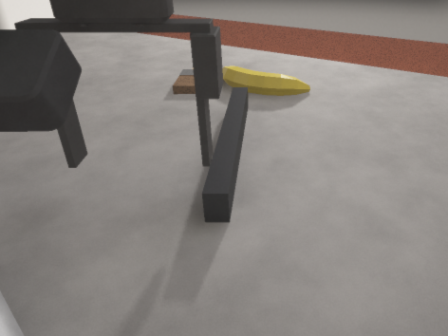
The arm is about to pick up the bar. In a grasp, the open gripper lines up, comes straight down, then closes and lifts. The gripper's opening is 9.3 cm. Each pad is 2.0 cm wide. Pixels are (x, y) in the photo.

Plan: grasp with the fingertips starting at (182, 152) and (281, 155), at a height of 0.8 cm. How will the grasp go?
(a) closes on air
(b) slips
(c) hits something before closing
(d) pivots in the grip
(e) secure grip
e
